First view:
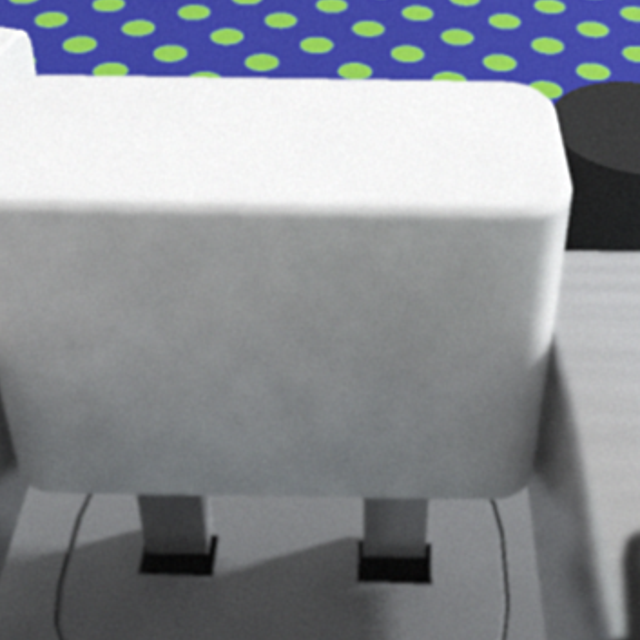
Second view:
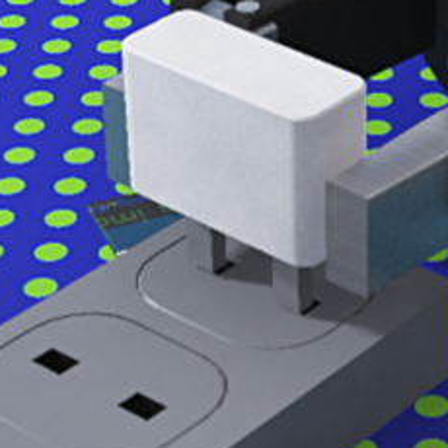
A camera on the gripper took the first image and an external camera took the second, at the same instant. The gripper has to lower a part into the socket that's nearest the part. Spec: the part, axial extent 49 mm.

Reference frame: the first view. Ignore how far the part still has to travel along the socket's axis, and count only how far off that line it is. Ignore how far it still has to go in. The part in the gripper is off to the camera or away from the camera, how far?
Away from the camera, 2 mm.

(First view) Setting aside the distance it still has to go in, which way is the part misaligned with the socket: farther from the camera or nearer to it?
Farther

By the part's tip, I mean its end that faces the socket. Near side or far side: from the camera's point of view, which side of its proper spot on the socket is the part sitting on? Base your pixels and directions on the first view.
Far side
